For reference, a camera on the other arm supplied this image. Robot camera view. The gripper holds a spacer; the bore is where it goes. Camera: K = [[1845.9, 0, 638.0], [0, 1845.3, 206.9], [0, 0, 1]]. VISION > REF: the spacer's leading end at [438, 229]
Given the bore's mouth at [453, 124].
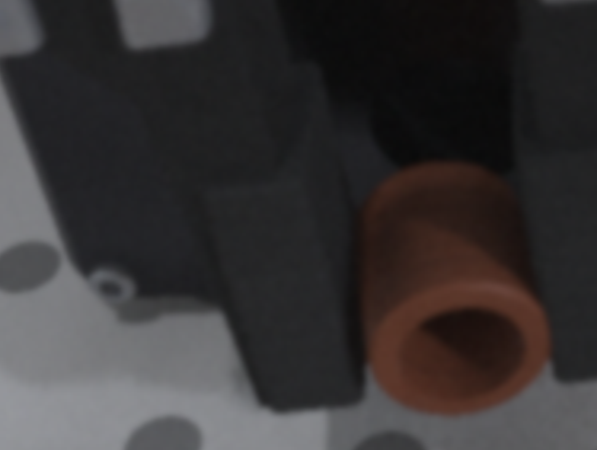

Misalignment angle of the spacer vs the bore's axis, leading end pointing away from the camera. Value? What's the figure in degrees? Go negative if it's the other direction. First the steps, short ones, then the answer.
Leading end at [438, 229]
10 mm back along its center line: [450, 294]
If it were straight, that would be at [431, 301]
The difference has a component of 6.9 px nearer to the camera
At about 6.76 px/mm, that's 6.9 / 6.76 = 1.0 mm
Its back end leans asin(1.0 / 10) = 6° that way, so its leading end points further from the camera
Final answer: +6
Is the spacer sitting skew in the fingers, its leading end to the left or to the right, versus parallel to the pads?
left
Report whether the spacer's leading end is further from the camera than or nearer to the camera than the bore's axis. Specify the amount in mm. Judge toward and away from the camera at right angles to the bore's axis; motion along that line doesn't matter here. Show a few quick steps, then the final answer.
Leading end at [438, 229], bore at [453, 124]
Gap along the axis ≈ 12.9 mm
Pushed straight in, it lands at [446, 145]
Its miss has a component of 21.3 px further from the camera
Scale that way ≈ 6.81 px/mm
Offset = 21.3 / 6.81 = 3.1 mm
Final answer: 3.1 mm further
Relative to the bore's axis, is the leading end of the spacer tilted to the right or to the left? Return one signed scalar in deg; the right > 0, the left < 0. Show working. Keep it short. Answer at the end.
Leading end at [438, 229]
10 mm back along its center line: [450, 294]
If it were straight, that would be at [431, 301]
The difference has a component of 18.7 px to the right
At about 10.1 px/mm, that's 18.7 / 10.1 = 1.9 mm
Its back end leans asin(1.9 / 10) = 11° that way, so its leading end points to the left
Final answer: -11
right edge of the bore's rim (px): [538, 133]
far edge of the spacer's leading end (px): [433, 293]
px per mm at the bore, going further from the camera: 6.9
